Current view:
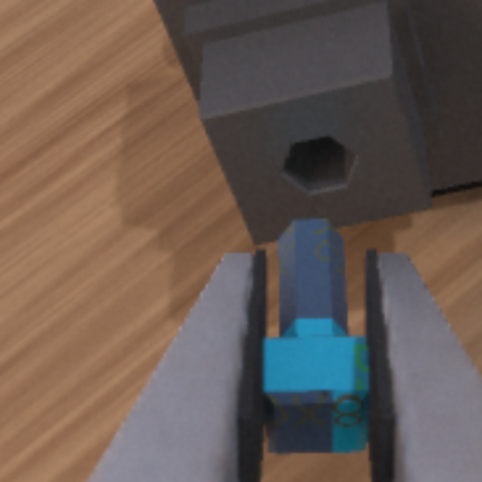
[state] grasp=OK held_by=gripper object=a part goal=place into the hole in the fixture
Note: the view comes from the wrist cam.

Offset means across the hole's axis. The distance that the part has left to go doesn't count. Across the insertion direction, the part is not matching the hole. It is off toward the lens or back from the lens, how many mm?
Back from the lens, 6.1 mm.
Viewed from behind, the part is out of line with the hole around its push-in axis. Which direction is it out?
Clockwise
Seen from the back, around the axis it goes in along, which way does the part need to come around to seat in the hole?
Counterclockwise
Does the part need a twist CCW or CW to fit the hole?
It needs a 15.4° twist CCW.
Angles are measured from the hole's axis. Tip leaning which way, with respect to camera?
Toward the camera.
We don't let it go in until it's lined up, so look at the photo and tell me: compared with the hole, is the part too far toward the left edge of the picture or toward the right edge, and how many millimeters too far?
Toward the left edge, 1.2 mm
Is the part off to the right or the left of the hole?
It's off to the left.
